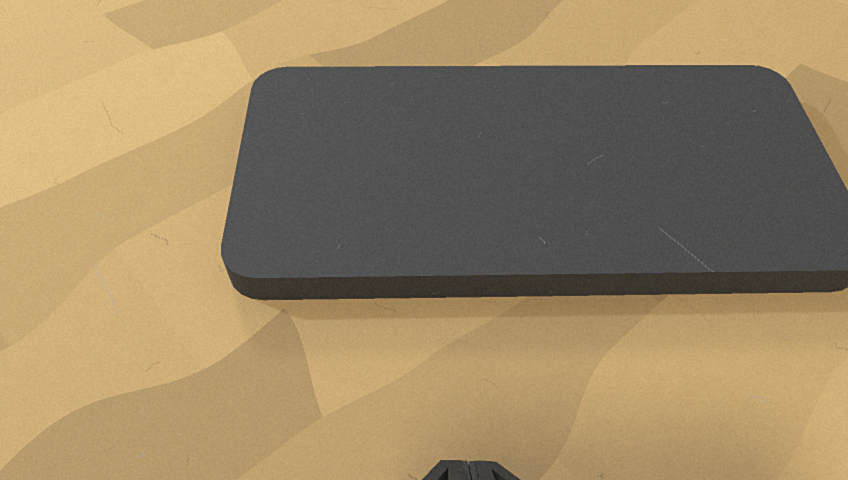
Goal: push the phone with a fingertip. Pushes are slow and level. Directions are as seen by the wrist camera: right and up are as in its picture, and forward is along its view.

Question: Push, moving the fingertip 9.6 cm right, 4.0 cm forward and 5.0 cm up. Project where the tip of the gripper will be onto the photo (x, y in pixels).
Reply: [833, 226]

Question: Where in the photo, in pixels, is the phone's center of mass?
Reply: [534, 168]

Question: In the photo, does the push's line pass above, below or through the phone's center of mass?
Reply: Below it

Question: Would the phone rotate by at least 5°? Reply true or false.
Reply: true

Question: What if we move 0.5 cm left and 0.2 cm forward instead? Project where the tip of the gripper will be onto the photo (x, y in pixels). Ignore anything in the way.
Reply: [441, 474]

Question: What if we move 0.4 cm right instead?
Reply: [489, 477]
